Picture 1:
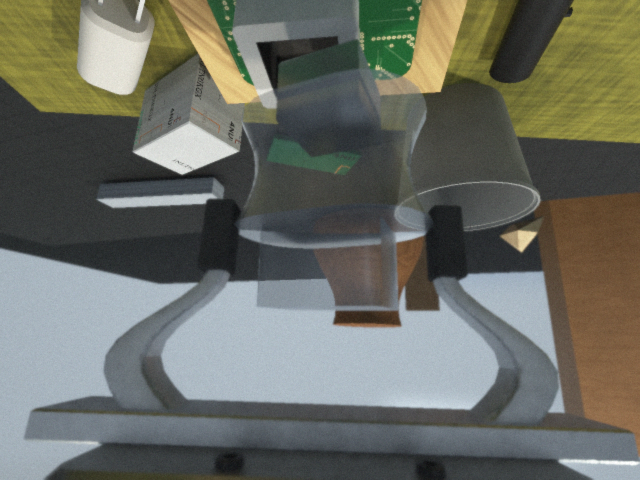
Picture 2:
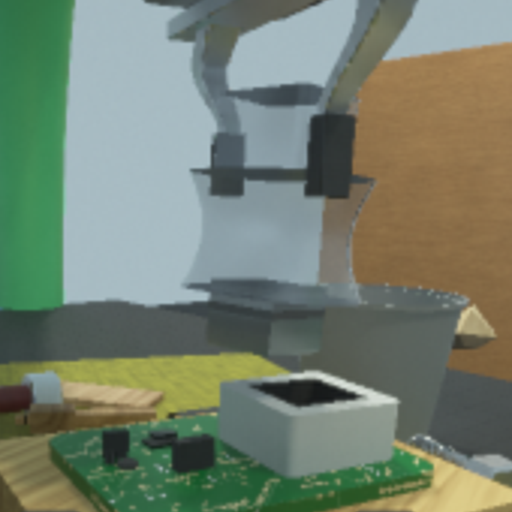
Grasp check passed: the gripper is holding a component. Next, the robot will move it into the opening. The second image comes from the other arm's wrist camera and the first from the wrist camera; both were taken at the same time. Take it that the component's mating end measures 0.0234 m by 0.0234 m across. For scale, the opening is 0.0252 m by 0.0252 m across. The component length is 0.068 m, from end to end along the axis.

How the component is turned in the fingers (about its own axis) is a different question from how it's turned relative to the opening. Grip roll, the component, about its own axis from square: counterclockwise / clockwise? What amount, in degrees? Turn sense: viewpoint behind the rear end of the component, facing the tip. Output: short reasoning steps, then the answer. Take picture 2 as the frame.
Across its tip, its midline runs from (233, 341) to (293, 355)
Square in the fingers, that would run from (245, 341) to (281, 355)
So it's rolled about 23° counterclockwise
So: 23 degrees counterclockwise
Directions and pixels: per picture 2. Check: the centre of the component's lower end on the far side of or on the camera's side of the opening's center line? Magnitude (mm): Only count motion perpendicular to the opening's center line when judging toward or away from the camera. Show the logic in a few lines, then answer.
Picture 2: tip at (262, 348), opening at (306, 391)
Picture 1: tip at (332, 76), opening at (303, 70)
Let g be the gap along the axis, d the offset away from picture 2's camera, and s the offset to the right in picture 2
s ≈ -13.3 mm
In picture 2 it looks 11.4 mm out along the axis: 0.97 g + 0.25 d + 0.01 s = 11.4
In picture 1 it looks 8.8 mm across the axis (right is positive): 0.91 d - 0.42 s = 8.8
Solving: g = 11.0 mm, d = 3.5 mm
So: 3.5 mm to the far side
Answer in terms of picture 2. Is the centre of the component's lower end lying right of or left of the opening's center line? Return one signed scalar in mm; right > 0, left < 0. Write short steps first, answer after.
Tip at (262, 348), opening at (306, 391)
Gap along the axis ≈ 11.0 mm
Pushed straight in, it lands at (260, 385)
Its miss has a component of 46.5 px left
Scale that way ≈ 3.49 px/mm
Offset = 46.5 / 3.49 = 13.3 mm
So: -13.3
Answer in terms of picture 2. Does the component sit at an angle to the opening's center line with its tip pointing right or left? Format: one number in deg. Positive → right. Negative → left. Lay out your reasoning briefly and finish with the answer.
Tip at (262, 348)
50 mm back along its center line: (281, 168)
If it were straight, that would be at (273, 167)
The difference has a component of 7.7 px right
At about 3.71 px/mm, that's 7.7 / 3.71 = 2.1 mm
Its rear end leans asin(2.1 / 50) = 2° that way, so its tip points left
So: -2
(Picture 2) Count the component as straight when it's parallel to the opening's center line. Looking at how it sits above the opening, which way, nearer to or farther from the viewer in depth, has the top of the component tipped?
Away from the viewer
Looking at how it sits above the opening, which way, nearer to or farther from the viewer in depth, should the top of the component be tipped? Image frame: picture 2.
Toward the viewer
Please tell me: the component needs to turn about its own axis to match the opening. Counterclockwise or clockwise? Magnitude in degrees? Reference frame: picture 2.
16 degrees clockwise
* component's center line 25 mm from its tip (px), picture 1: (331, 153)
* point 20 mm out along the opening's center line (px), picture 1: (300, 121)
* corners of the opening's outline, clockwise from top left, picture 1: (255, 42), (337, 35), (342, 93), (275, 97)
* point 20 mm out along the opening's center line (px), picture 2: (311, 321)
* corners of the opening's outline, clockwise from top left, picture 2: (245, 385), (314, 377), (370, 397), (297, 407)
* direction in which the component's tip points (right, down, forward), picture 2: [-0.08, 0.97, 0.23]
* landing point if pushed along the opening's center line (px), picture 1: (333, 47)
